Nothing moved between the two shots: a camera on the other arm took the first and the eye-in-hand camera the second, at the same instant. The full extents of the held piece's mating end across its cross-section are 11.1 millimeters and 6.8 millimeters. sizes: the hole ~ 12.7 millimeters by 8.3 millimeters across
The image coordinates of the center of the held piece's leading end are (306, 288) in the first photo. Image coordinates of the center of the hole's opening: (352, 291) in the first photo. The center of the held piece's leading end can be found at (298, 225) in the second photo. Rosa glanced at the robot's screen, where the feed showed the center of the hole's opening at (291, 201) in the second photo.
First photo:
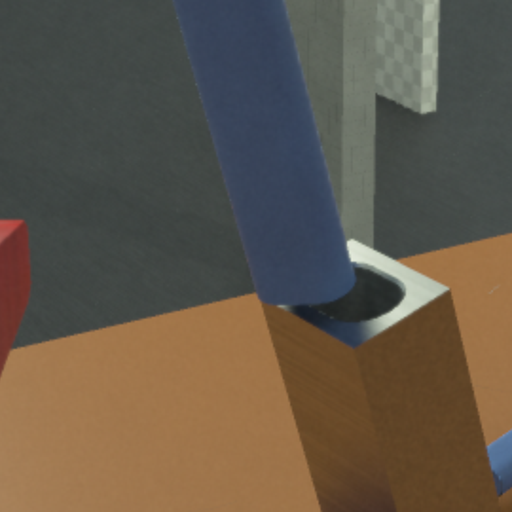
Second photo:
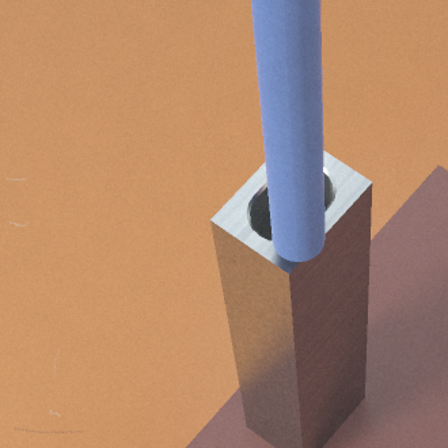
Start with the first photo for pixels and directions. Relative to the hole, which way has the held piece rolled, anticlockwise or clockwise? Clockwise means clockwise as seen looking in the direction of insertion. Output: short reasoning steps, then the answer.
Across its tip, its midline runs from (259, 290) to (354, 285)
Matched to the hole, that would run from (277, 272) to (336, 304)
So it's rolled about 39° anticlockwise
Answer: anticlockwise
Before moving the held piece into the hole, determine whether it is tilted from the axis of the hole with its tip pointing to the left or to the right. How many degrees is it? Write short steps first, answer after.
Tip at (306, 288)
30 mm back along its center line: (240, 43)
If it were straight, that would be at (239, 43)
The difference has a component of 0.8 px to the right
At about 9.93 px/mm, that's 0.8 / 9.93 = 0.1 mm
Its tail end leans asin(0.1 / 30) = 0° that way
Answer: 0°
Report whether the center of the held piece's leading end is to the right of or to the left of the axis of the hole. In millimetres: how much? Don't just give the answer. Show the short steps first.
Tip at (306, 288), hole at (352, 291)
Gap along the axis ≈ 1.4 mm
Pushed straight in, it lands at (309, 298)
Its miss has a component of 43.8 px to the left
Scale that way ≈ 9.21 px/mm
Offset = 43.8 / 9.21 = 4.8 mm
Answer: left, 4.8 mm
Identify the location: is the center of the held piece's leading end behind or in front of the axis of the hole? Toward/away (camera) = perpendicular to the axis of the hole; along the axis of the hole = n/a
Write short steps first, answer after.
The first photo: tip at (306, 288), hole at (352, 291)
The second photo: tip at (298, 225), hole at (291, 201)
Let g be the gap along the axis, d the offset away from the first photo's camera, and s the offset to the right in the first photo
s ≈ -4.8 mm
In the first photo it looks 1.6 mm out along the axis: 0.85 g + 0.53 d + 0.01 s = 1.6
In the second photo it looks 0.7 mm across the axis (right is positive): -0.95 d - 0.32 s = 0.7
Solving: g = 1.4 mm, d = 0.9 mm
Answer: behind
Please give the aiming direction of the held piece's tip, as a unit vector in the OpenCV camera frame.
[0.20, 0.84, 0.50]
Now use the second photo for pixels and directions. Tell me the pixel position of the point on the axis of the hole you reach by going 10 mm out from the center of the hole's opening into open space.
(288, 154)
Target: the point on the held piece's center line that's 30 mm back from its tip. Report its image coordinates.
(290, 69)
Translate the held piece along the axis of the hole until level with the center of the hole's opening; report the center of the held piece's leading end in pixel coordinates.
(299, 231)
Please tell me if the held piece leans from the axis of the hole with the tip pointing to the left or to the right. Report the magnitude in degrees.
0°
